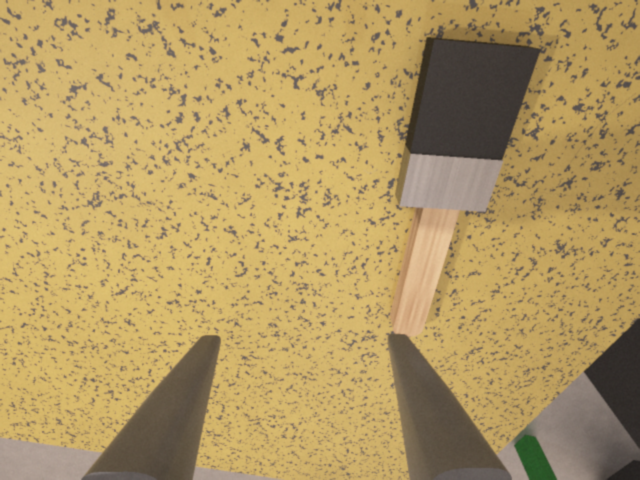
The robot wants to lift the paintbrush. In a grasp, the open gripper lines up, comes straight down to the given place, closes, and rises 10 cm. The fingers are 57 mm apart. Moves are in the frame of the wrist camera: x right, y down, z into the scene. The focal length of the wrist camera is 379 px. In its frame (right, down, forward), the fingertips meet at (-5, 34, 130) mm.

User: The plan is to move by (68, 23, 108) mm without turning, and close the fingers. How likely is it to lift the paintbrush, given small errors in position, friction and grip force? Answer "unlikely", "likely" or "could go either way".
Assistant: unlikely

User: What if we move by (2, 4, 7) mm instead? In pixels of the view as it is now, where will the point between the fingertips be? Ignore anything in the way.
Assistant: (312, 343)

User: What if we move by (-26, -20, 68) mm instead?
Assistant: (259, 266)
